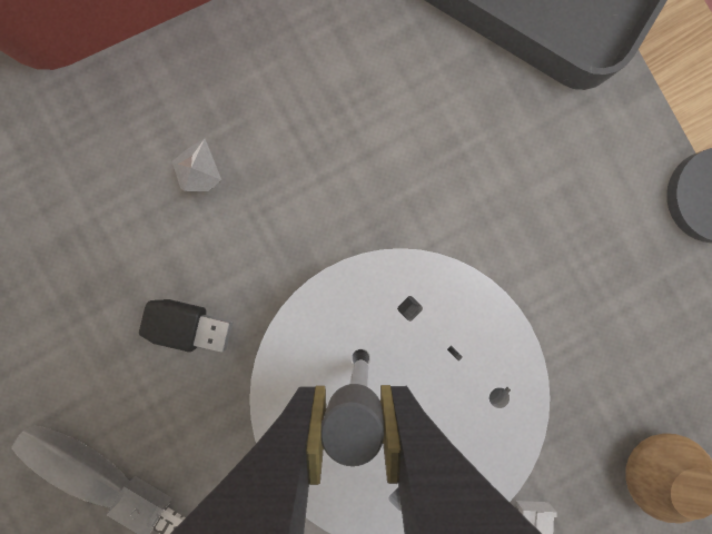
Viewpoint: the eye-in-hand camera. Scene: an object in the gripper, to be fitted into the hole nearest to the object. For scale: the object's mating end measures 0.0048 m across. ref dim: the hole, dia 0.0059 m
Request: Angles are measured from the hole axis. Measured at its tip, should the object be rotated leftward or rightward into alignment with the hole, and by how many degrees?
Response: Leftward, 4°

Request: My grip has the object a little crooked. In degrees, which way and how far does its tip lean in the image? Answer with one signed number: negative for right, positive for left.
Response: -4°

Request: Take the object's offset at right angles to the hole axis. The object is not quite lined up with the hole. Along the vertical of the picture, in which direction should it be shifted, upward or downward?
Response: Upward

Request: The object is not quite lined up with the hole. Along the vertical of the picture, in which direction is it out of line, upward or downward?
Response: Downward
